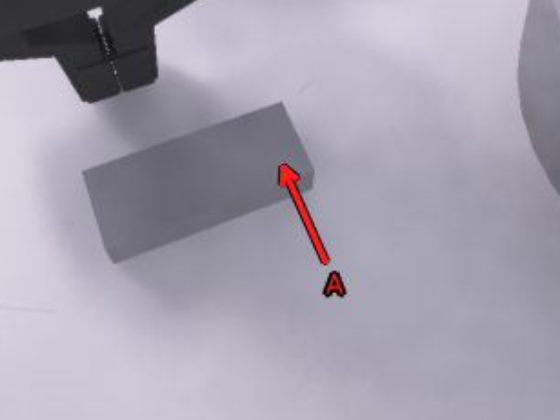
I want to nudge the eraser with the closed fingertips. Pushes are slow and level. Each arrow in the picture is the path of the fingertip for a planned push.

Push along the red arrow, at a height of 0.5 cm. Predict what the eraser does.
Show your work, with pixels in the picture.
The push goes from [325, 261] to [283, 167].
In the picture, it goes mostly up.
The center of mass is at [200, 180].
The push's line passes right of the center of mass.
Pushing up, right of the center of mass, turns it counterclockwise.
Answer: It slides, and turns counterclockwise by about 25° (seen from above).
